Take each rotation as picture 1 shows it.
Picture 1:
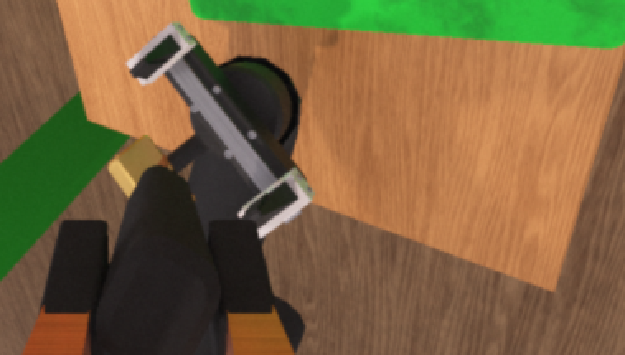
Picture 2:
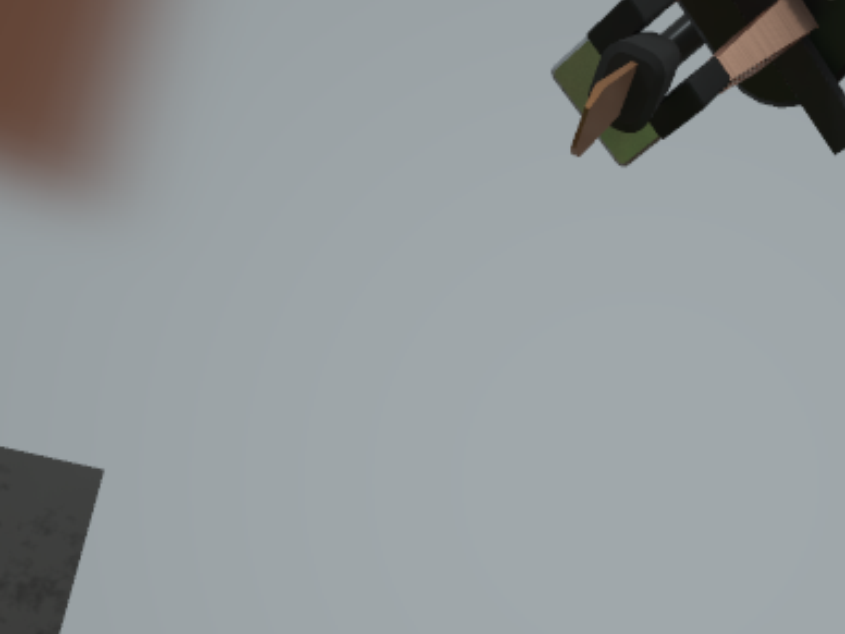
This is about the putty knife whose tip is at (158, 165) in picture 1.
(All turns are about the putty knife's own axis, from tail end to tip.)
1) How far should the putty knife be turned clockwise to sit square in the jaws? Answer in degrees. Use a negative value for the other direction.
-30
